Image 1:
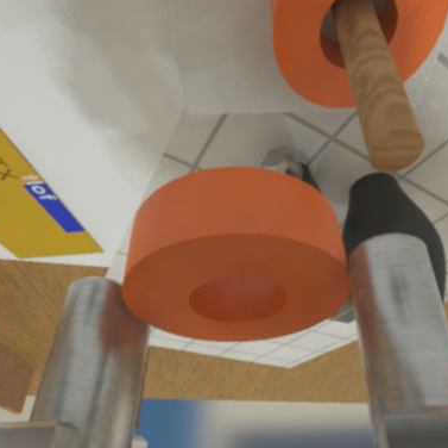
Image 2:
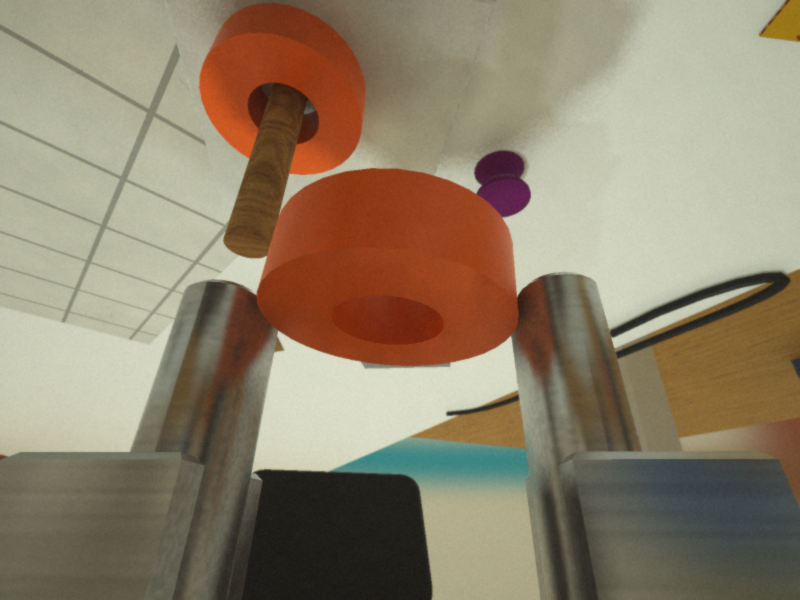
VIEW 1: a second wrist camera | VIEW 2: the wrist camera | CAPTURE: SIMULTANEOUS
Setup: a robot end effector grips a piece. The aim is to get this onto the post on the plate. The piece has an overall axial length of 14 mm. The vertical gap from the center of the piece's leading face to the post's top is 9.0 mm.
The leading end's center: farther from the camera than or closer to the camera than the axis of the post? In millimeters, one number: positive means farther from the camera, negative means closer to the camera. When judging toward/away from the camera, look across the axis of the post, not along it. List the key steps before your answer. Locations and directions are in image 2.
Image 2: leading end at [394, 255], post at [247, 245]
Image 1: leading end at [237, 243], post at [396, 152]
Let g be the gap along the axis, d the offset away from image 2's camera, and s the offset to the right in image 2
s ≈ 29.8 mm
In image 2 it looks -6.1 mm out along the axis: 0.84 g + 0.54 d - 0.1 s = -6.1
In image 1 it looks 5.3 mm out along the axis: 0.71 g - 0.57 d - 0.42 s = 5.3
Solving: g = 9.1 mm, d = -19.9 mm
=> -19.9
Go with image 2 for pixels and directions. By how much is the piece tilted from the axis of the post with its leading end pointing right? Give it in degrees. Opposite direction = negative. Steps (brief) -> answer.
Leading end at [394, 255]
10 mm back along its center line: [390, 300]
If it were straight, that would be at [392, 300]
The difference has a component of 1.7 px left
At about 5.41 px/mm, that's 1.7 / 5.41 = 0.3 mm
Its tail end leans asin(0.3 / 10) = 2° that way, so its leading end points right
=> +2
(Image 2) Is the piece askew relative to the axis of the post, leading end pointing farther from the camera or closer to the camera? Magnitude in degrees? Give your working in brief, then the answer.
If it were straight, the piece would be seen about 55° from end-on
It's seen about 55° from end-on
Its tail end leans 55 - 55 = 0°
=> 0°
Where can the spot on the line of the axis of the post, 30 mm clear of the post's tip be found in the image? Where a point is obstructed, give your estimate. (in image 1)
[439, 289]
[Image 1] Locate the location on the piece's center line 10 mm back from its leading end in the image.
[238, 282]
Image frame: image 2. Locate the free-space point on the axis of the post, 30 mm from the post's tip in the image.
[210, 372]
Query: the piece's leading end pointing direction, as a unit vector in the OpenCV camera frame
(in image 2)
[0.06, -0.87, 0.49]
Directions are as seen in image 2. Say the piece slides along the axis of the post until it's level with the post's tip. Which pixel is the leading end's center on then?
[396, 219]
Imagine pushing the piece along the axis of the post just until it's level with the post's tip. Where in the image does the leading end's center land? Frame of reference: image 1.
[237, 212]
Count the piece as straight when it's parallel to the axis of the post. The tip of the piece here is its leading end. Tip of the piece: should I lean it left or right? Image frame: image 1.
Right.
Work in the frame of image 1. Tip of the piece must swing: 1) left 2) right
2
